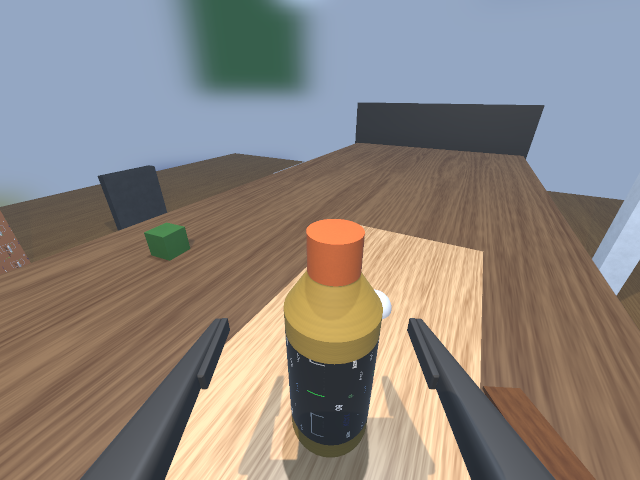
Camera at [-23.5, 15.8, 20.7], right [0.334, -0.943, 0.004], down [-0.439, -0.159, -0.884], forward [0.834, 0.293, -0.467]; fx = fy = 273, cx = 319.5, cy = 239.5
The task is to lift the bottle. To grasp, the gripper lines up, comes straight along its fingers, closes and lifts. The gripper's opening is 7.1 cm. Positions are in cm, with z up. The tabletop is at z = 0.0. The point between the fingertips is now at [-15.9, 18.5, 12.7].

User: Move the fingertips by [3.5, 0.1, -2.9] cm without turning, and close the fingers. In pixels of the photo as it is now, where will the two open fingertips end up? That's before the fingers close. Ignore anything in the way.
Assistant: [273, 317] and [401, 317]

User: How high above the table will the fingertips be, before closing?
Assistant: 9.8 cm

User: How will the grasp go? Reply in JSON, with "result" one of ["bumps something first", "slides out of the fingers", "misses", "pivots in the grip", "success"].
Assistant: {"result": "success"}

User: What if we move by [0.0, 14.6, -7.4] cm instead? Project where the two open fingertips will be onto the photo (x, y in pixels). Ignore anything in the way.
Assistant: [64, 350] and [169, 350]

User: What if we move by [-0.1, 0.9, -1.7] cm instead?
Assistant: [215, 347] and [379, 347]
